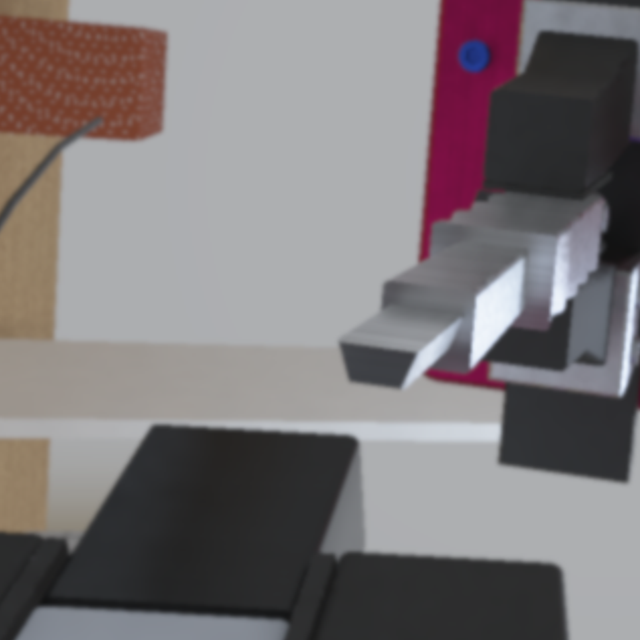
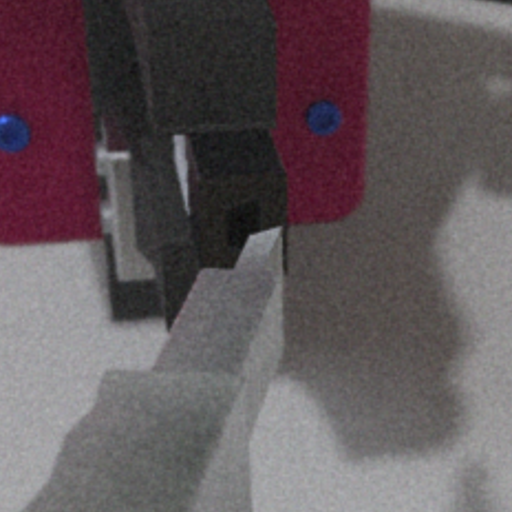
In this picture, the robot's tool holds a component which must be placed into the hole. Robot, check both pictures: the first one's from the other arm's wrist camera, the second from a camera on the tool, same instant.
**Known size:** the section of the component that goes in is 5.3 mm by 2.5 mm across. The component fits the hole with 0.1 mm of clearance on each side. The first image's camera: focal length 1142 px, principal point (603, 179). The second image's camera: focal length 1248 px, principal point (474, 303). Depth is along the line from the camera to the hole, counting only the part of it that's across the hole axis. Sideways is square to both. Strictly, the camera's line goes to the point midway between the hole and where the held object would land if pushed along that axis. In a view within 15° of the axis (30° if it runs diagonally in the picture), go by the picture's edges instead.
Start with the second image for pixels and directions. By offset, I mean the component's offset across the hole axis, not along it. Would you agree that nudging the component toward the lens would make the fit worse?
Yes
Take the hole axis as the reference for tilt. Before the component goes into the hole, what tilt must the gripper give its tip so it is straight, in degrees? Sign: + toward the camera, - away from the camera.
+12°
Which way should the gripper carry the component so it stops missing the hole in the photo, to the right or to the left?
It should carry it to the left.
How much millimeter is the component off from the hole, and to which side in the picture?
1 mm to the right
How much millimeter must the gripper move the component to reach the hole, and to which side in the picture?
1 mm to the left
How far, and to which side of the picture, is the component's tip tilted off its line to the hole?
16° to the right
